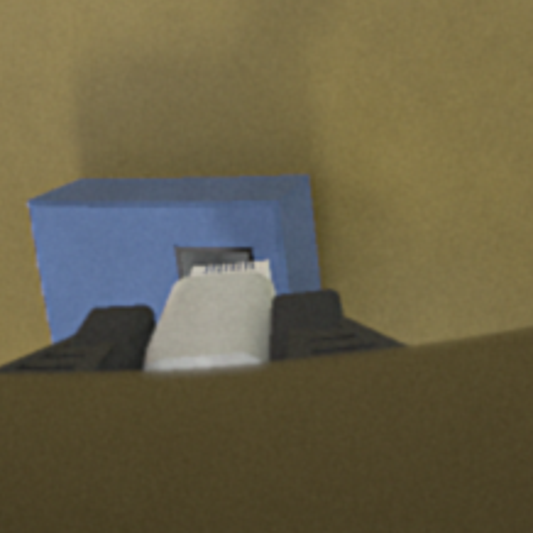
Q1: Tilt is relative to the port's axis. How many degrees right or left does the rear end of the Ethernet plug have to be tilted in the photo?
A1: 16° left.

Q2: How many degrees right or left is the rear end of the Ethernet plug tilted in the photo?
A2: 16° right.

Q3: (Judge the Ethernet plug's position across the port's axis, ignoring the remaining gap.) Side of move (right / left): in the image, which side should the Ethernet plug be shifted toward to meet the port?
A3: Left

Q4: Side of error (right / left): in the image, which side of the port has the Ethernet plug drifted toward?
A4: Right

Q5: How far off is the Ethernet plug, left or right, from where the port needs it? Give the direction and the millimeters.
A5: 5.3 mm right

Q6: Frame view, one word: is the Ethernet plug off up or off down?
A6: up

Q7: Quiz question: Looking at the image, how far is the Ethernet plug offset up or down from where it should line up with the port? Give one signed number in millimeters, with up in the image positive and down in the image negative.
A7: +0.8 mm
